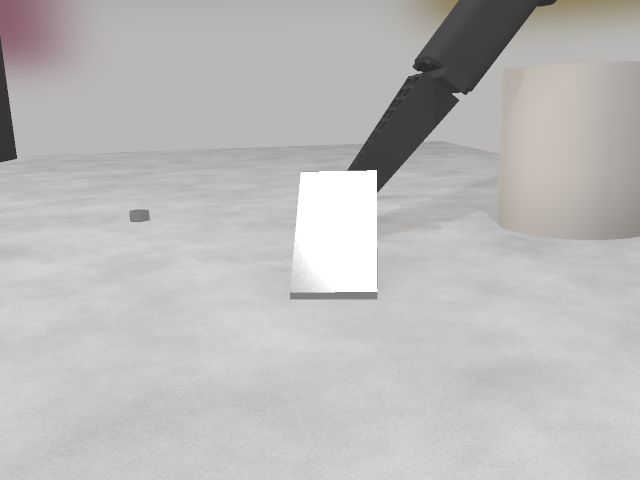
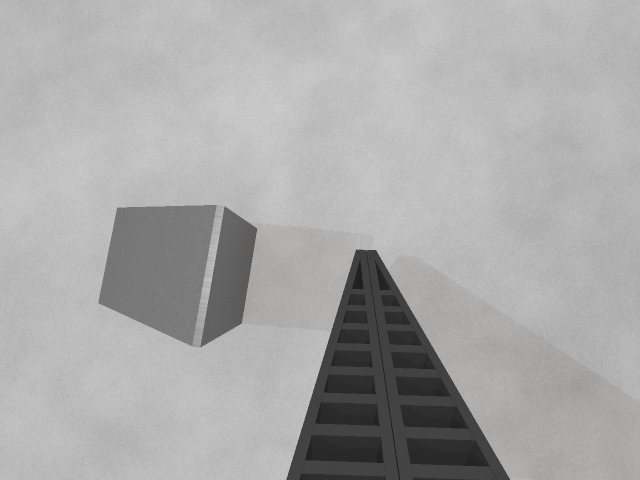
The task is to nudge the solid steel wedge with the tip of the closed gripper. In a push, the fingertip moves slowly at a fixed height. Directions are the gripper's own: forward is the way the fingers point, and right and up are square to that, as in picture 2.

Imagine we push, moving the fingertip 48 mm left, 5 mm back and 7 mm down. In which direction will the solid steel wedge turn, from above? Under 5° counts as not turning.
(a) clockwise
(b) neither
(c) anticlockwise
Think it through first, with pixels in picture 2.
The push goes from [364, 269] to [217, 290].
In picture 2, it goes mostly left.
The center of mass is at [184, 267].
The push's line passes below the center of mass.
Pushing left, below the center of mass, turns it clockwise.
Answer: a
